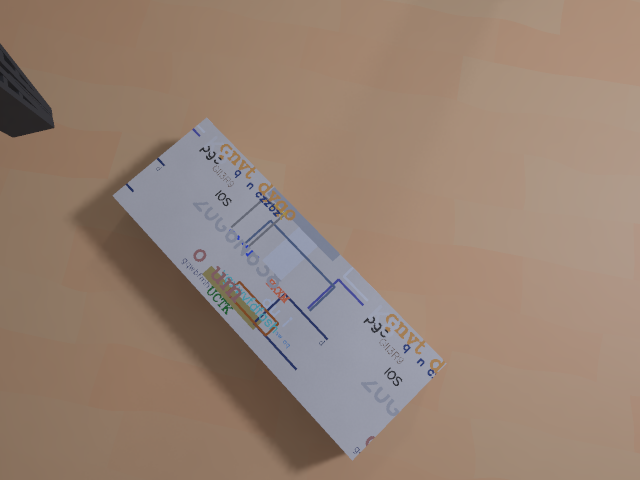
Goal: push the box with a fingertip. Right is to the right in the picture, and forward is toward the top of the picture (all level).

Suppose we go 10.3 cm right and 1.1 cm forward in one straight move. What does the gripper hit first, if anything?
Nothing
